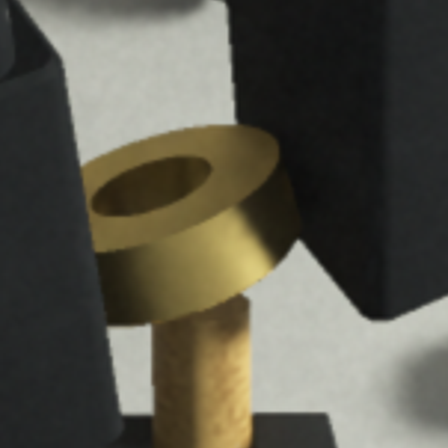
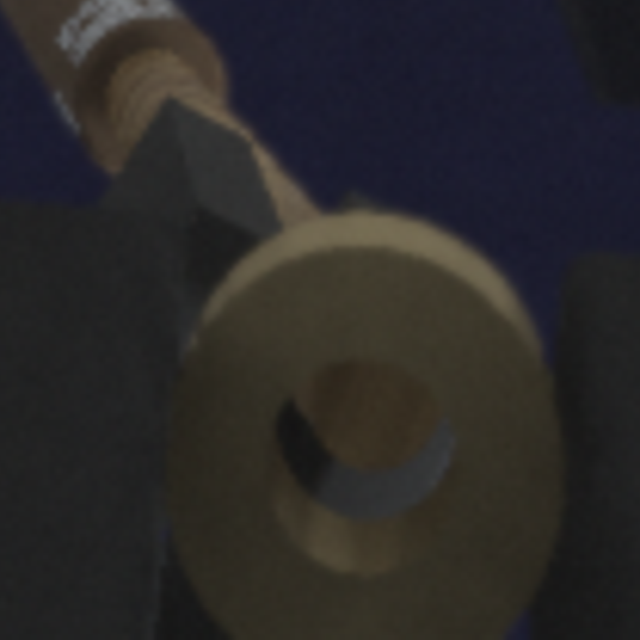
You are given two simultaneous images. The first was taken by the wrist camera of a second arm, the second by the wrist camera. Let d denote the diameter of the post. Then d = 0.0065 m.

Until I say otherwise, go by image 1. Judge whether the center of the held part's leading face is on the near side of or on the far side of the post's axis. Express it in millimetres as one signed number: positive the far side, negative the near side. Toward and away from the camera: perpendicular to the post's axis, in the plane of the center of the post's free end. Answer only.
-0.6

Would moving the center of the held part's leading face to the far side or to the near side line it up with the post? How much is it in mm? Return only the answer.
0.6 mm to the far side

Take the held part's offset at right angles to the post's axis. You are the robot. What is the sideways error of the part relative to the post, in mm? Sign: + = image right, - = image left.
-1.5 mm

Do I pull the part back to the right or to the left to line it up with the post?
right

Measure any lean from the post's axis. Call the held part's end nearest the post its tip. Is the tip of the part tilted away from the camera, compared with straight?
Yes

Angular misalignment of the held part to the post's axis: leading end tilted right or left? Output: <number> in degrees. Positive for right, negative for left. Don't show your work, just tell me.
17

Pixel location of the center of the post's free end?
(200, 303)

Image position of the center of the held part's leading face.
(176, 260)

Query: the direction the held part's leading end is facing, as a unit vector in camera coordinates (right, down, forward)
[0.28, 0.84, 0.47]

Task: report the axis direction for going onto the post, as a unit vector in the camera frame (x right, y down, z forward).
[-0.01, 0.93, 0.38]

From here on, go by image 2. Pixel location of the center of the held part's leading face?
(365, 418)

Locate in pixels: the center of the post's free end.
(379, 392)

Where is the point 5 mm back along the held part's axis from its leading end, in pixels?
(362, 461)

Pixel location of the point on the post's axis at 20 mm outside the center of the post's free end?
(540, 599)

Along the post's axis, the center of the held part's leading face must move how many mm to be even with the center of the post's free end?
3.1 mm

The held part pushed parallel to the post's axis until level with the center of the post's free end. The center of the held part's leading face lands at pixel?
(345, 391)

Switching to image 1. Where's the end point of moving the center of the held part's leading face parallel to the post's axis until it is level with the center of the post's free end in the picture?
(177, 306)
